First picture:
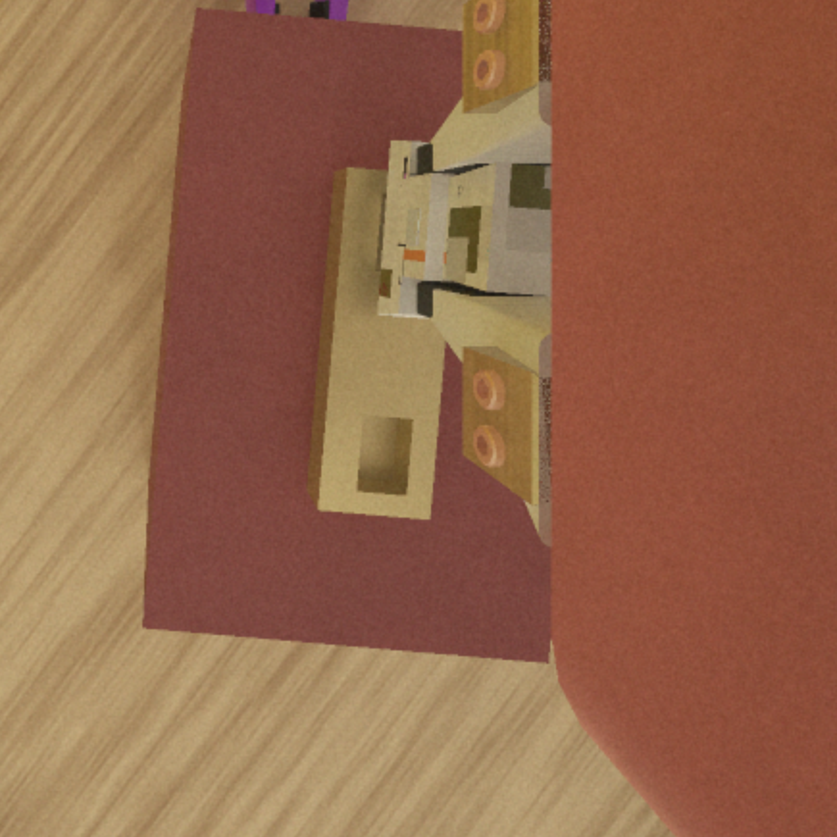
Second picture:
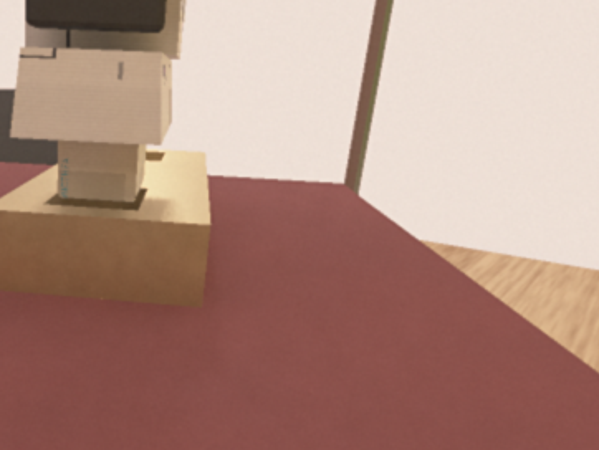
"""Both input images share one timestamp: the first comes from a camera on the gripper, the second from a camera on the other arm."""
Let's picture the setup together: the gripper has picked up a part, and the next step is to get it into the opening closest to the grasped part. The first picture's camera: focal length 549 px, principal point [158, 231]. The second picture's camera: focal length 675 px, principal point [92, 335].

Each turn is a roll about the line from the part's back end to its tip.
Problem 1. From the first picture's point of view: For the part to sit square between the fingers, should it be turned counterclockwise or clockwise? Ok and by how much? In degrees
4 degrees counterclockwise

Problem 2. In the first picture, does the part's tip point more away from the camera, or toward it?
Away
